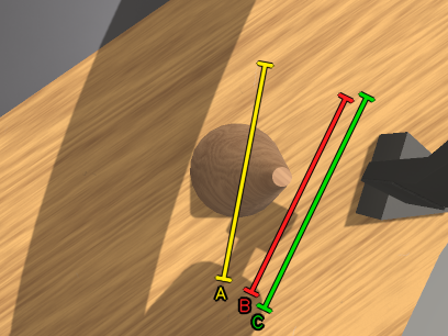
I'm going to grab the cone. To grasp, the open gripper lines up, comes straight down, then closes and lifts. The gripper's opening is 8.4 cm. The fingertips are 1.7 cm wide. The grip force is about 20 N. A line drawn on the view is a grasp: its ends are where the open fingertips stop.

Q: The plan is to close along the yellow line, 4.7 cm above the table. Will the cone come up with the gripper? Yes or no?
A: Yes
